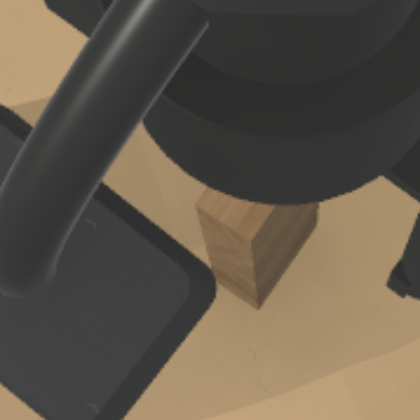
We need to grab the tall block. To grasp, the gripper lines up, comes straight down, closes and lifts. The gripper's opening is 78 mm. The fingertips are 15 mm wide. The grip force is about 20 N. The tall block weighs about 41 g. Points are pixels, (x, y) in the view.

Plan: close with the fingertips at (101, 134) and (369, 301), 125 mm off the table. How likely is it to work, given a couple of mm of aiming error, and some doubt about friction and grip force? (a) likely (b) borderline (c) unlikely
b
